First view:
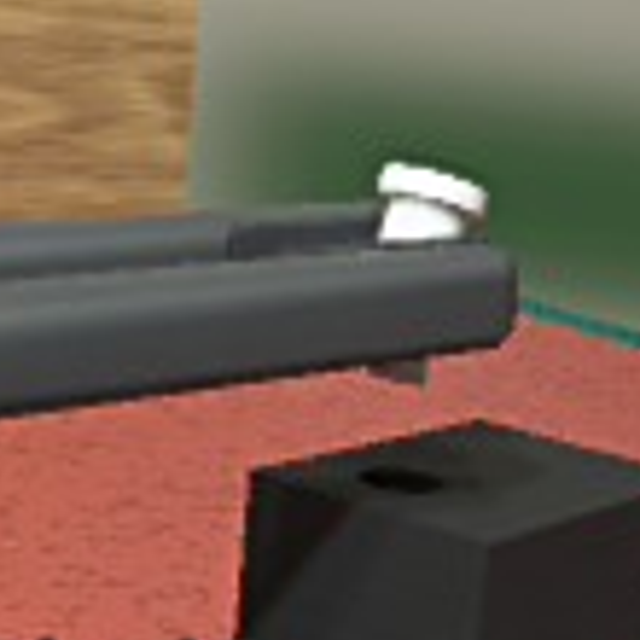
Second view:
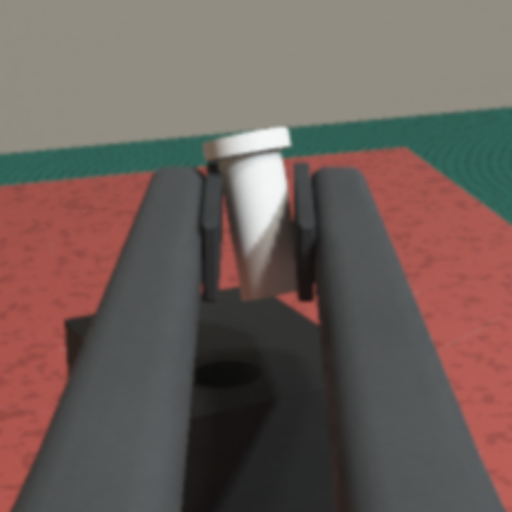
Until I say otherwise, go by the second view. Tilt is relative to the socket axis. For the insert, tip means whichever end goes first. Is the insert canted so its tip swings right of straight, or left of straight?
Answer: Right

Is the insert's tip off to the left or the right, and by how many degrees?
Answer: The right, 8°

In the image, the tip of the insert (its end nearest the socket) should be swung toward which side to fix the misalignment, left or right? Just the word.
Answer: left

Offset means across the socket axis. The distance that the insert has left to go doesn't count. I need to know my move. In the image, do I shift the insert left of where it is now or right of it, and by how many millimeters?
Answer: Left of it, 5.8 mm

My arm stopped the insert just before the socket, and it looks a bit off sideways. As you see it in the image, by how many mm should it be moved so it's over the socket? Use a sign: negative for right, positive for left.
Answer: +5.8 mm

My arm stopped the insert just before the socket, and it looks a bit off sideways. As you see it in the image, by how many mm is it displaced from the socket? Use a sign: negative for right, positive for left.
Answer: -5.8 mm

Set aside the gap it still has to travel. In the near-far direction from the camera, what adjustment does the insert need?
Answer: Move it farther from the camera.

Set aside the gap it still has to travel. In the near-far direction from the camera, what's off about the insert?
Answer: It's too near the camera.

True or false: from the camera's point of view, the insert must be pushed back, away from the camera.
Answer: True

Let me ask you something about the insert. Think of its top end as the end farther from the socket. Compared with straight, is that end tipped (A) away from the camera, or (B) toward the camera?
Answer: A

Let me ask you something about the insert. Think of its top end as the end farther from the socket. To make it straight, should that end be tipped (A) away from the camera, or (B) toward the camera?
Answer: B
